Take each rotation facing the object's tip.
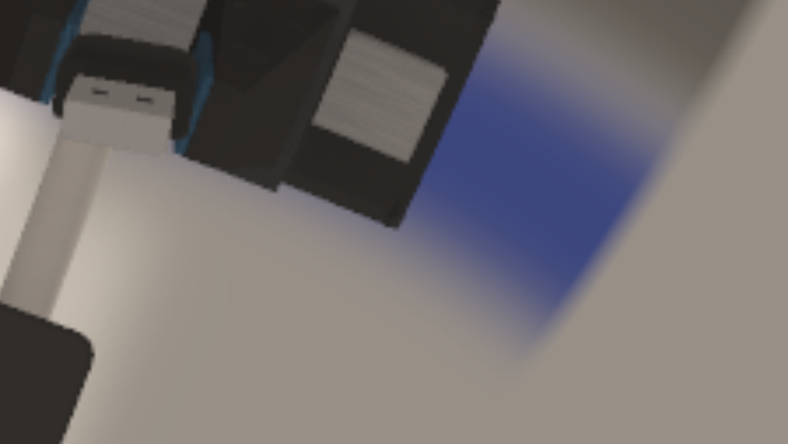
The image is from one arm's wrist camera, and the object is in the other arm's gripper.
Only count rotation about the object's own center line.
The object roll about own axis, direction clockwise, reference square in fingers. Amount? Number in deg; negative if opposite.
-11.3
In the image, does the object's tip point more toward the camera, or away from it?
toward
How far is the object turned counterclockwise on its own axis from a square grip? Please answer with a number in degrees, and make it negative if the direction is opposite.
+11.3
